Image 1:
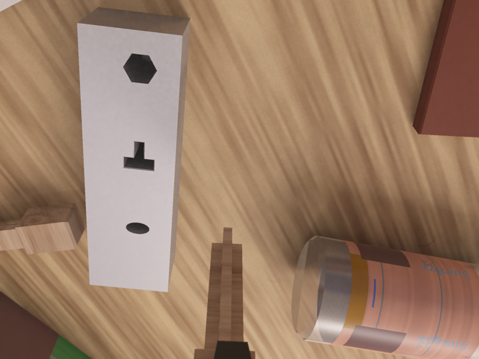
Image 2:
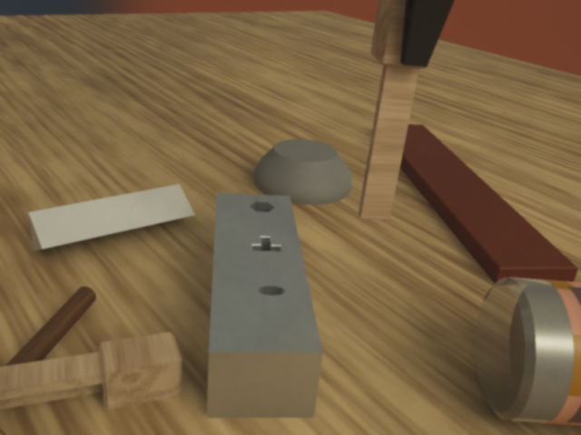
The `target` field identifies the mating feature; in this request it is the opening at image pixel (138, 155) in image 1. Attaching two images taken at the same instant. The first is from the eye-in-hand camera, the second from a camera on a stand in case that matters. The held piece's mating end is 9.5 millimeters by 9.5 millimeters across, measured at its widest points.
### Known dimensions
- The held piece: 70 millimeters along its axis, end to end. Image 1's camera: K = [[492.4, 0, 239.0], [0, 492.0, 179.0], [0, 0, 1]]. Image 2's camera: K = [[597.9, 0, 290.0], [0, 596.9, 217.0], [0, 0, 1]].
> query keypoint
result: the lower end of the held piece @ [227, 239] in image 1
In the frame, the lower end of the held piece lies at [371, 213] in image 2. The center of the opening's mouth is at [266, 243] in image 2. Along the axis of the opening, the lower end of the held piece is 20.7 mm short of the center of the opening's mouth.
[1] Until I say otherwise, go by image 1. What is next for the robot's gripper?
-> Twist the held piece 3° clockwise, as seen from its rear end. Shift the held piece 33 mm to the left and 11 mm toward the viewer. Then push it straight in.
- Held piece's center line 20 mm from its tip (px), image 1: [226, 282]
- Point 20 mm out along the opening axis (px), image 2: [270, 192]
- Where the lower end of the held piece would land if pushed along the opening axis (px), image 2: [362, 268]
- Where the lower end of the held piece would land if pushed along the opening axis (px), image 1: [229, 203]
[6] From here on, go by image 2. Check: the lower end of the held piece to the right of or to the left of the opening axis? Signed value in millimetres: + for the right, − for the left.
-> 34
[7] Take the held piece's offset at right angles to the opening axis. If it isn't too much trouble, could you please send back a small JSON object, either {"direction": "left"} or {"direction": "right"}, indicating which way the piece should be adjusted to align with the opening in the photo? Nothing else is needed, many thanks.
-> {"direction": "left"}
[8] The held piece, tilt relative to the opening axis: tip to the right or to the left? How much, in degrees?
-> 1° left
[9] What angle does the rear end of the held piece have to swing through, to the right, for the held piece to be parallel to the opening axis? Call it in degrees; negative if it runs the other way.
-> -1
